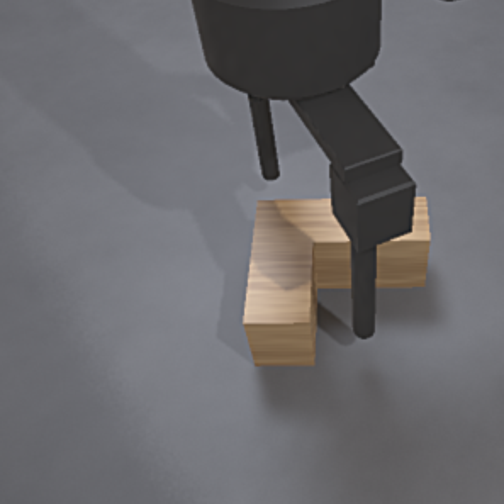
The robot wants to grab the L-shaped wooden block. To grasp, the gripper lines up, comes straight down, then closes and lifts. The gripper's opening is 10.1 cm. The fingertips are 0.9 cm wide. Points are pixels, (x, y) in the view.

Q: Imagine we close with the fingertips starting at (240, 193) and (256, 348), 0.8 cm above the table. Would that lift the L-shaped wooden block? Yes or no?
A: No
